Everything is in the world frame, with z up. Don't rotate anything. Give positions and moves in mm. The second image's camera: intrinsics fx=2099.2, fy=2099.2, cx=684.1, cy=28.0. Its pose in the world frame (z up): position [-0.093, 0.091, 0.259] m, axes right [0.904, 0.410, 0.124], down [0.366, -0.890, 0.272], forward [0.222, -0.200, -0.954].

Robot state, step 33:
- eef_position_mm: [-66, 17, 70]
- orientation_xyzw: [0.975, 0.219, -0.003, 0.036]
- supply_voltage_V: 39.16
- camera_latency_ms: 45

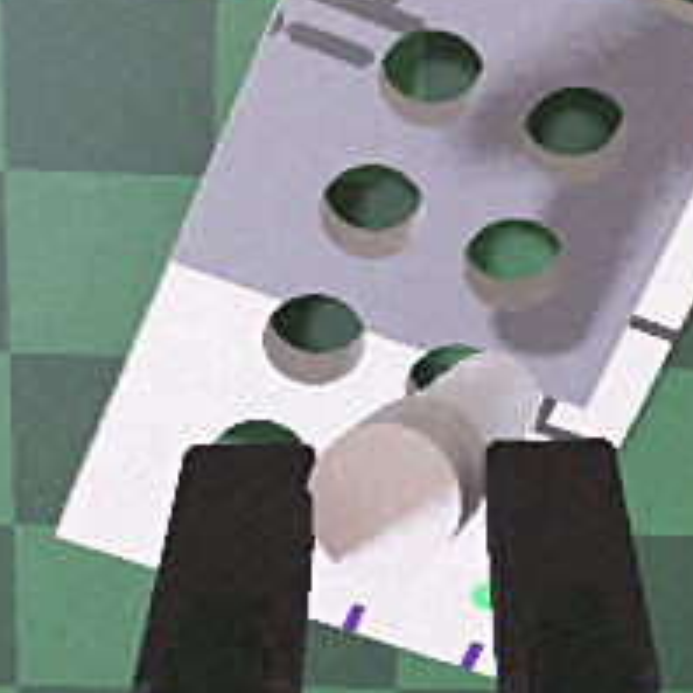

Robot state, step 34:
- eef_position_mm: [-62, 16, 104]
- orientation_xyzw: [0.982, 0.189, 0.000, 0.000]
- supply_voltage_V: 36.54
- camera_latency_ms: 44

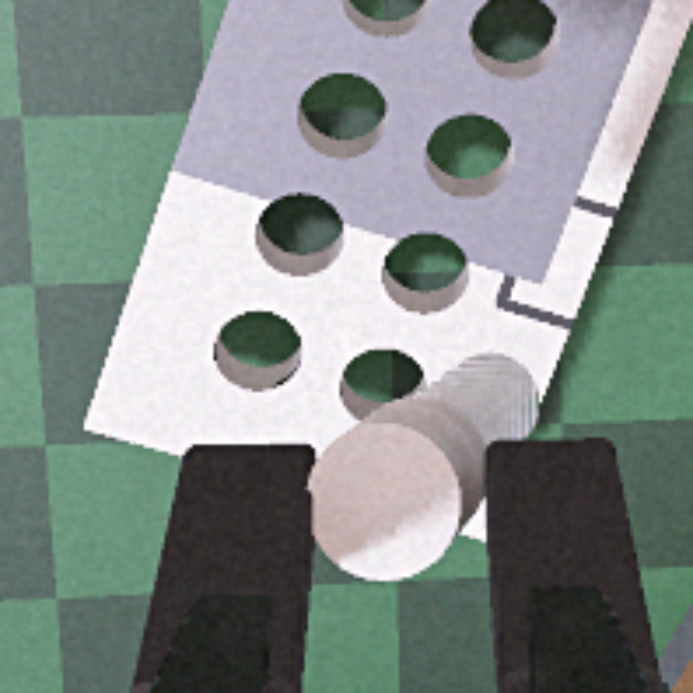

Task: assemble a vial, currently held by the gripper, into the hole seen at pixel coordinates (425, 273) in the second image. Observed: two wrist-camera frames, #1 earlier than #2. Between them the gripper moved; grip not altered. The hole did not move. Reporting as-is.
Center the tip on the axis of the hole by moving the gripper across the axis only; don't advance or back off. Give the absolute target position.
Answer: [-66, 9, 104]

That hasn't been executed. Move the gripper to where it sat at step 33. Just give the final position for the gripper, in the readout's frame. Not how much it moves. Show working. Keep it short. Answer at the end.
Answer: Now at [-62, 16, 104]
Move by [-4, 1, -34]
x: -62 - 4 = -66
y: 16 + 1 = 17
z: 104 - 34 = 70
So: [-66, 17, 70]

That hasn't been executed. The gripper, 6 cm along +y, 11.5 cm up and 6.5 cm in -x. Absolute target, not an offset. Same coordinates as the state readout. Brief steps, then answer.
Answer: Now at [-62, 16, 104]
Move by [-65, 60, 115]
x: -62 - 65 = -127
y: 16 + 60 = 76
z: 104 + 115 = 219
So: [-127, 76, 219]
